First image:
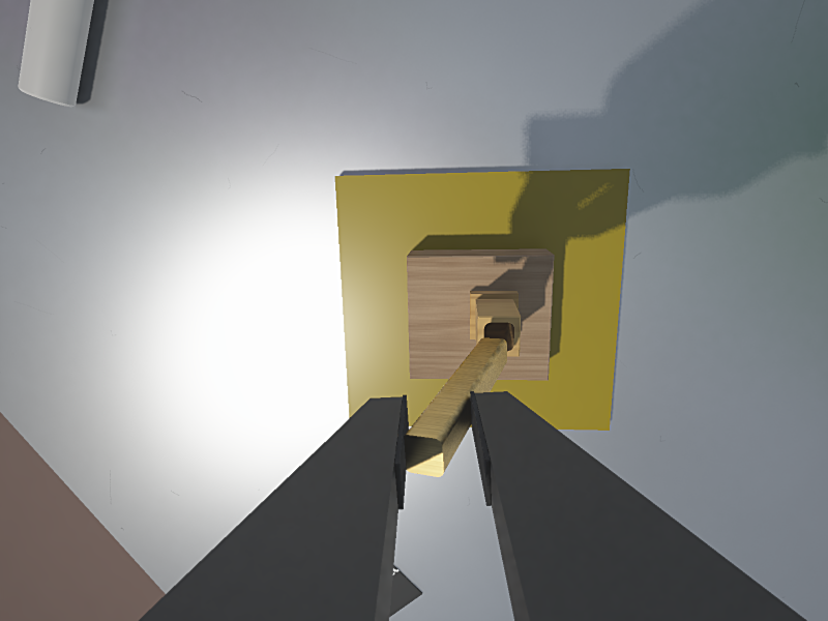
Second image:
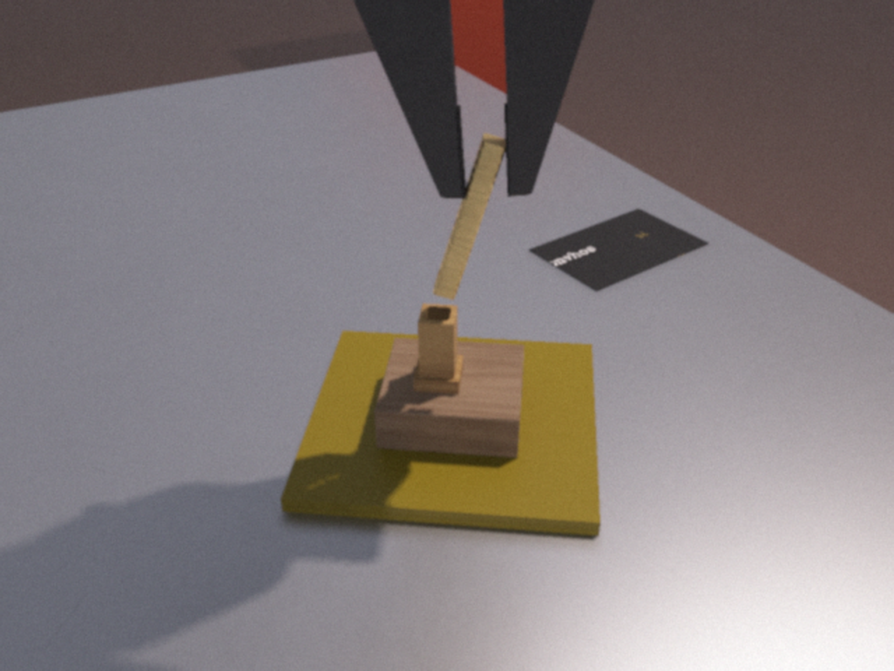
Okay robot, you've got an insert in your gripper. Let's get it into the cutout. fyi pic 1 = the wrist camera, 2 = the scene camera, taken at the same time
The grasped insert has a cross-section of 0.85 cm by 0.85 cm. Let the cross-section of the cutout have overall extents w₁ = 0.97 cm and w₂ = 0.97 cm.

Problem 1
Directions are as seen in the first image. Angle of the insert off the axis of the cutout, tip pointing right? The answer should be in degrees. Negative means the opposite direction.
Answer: 16

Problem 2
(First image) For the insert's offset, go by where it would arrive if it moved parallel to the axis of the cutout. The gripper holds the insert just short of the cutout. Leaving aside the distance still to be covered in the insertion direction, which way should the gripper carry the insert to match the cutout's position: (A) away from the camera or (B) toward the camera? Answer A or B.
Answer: B
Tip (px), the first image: [493, 351]
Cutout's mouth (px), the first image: [499, 336]
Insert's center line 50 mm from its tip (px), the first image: [442, 427]
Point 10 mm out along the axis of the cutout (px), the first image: [501, 346]
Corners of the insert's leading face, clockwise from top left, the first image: [479, 337], [506, 339], [507, 365], [480, 363]
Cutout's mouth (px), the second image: [437, 313]
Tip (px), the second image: [444, 291]
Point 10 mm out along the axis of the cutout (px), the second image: [437, 290]
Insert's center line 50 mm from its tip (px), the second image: [484, 172]
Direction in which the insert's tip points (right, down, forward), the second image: [-0.27, 0.79, 0.54]
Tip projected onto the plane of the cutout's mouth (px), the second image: [444, 310]
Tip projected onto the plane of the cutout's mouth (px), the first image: [491, 343]

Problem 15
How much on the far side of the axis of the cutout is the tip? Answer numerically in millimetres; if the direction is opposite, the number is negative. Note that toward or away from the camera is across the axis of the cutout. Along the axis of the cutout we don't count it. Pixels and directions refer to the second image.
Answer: 1.8

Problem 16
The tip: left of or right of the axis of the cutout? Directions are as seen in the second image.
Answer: Right

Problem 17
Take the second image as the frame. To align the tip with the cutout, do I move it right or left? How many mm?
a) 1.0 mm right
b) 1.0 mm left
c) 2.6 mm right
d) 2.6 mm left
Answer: d
